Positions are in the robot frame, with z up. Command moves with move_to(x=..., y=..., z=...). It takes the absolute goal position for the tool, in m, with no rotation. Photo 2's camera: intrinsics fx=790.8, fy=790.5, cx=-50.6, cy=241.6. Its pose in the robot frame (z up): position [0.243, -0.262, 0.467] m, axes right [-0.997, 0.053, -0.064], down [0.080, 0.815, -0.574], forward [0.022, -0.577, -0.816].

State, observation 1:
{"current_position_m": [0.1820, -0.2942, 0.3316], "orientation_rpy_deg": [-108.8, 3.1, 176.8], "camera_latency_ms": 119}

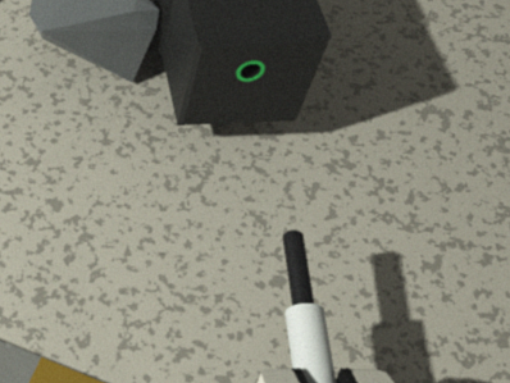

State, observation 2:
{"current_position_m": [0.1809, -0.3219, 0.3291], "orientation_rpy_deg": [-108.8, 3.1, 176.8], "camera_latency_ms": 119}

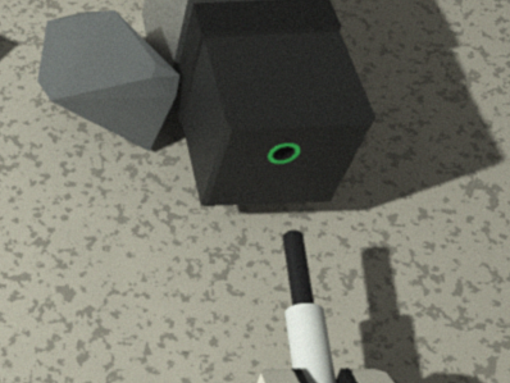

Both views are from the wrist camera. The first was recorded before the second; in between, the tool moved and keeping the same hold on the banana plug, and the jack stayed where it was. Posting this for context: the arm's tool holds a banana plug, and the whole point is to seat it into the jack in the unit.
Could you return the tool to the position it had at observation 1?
move_to(x=0.1820, y=-0.2942, z=0.3316)
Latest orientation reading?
[-108.8, 3.1, 176.8]
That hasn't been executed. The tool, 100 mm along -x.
move_to(x=0.0809, y=-0.3219, z=0.3291)
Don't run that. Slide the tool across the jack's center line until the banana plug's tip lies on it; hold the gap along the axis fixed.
move_to(x=0.1810, y=-0.3219, z=0.3364)
